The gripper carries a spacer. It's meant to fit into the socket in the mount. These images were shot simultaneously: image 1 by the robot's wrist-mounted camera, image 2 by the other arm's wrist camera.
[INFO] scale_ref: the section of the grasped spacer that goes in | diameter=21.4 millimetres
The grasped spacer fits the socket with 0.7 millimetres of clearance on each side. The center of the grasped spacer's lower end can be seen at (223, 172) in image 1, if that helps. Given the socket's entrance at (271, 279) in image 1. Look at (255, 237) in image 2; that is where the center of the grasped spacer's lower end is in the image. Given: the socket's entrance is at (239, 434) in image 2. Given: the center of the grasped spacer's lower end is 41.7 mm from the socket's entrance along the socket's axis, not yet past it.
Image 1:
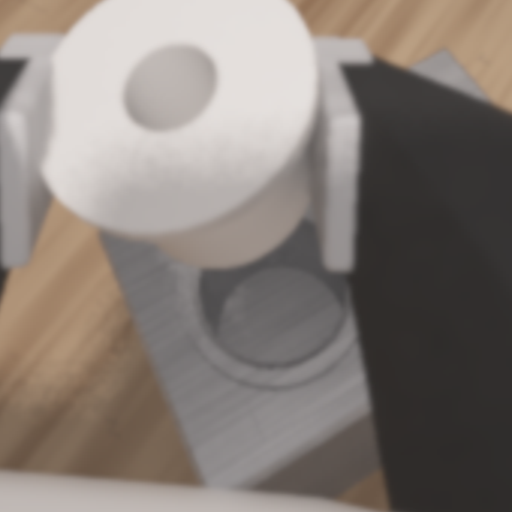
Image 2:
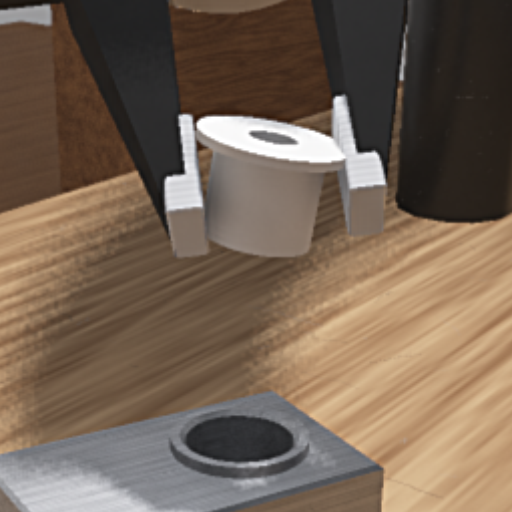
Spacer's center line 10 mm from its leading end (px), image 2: (264, 187)
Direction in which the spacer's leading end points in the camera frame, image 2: [-0.19, 0.87, 0.46]
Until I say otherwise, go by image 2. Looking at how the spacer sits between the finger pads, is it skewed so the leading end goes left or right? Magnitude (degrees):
16.4° left
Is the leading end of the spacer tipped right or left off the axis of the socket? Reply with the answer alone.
Left
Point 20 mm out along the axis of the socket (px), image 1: (261, 227)
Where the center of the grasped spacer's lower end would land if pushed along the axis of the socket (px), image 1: (254, 295)
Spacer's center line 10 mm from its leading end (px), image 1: (198, 131)
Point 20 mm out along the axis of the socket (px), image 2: (241, 345)
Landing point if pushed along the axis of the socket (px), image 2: (252, 429)
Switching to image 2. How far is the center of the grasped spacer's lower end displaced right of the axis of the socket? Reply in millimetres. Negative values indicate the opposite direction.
2.5
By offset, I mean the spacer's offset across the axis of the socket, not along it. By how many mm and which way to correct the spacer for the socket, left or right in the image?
2.5 mm left
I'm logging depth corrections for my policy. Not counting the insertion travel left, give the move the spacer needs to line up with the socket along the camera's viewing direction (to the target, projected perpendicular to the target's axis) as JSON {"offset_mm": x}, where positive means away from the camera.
{"offset_mm": -2.3}
